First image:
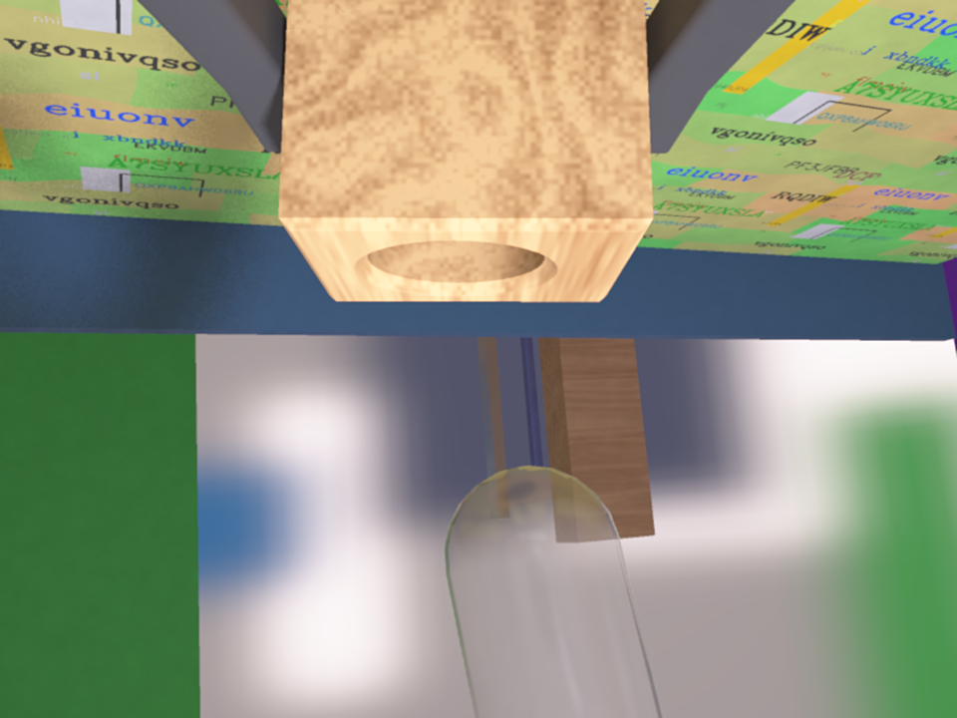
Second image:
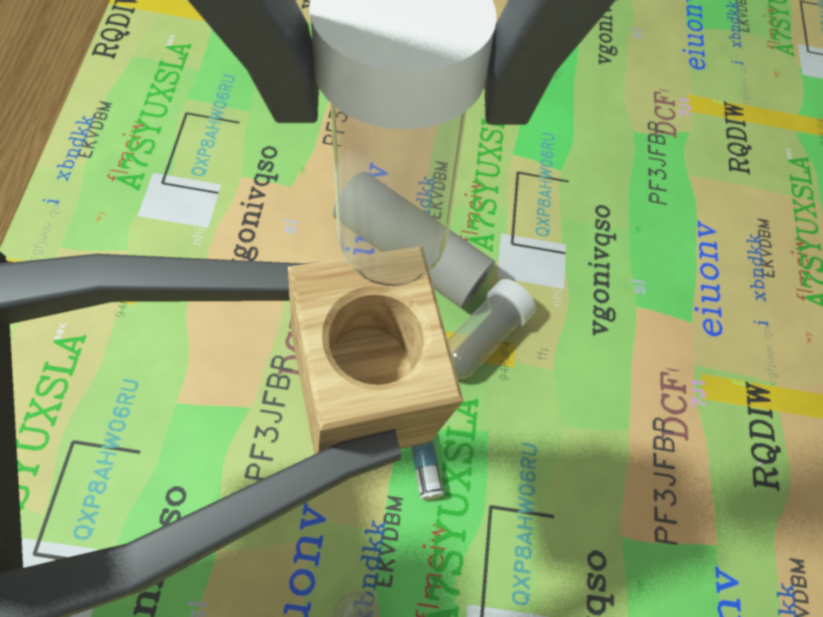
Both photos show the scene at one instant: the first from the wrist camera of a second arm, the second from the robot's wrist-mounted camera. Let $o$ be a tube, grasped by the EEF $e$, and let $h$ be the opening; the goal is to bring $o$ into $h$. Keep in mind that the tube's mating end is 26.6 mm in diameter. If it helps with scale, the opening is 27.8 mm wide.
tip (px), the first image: [512, 469]
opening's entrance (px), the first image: [456, 272]
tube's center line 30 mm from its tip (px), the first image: [558, 671]
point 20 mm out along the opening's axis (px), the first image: [455, 398]
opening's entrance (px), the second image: [377, 336]
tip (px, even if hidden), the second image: [391, 263]
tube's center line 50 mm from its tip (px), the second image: [398, 113]
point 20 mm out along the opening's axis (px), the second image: [384, 311]
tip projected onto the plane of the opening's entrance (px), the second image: [380, 306]
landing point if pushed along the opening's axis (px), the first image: [511, 277]

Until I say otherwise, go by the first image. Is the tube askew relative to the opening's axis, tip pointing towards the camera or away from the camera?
away

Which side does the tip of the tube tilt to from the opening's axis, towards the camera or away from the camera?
away

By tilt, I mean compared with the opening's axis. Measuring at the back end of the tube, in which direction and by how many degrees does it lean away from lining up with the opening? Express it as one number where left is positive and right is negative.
-12°

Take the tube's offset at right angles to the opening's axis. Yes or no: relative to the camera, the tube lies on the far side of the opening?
Yes

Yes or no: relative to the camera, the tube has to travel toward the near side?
Yes
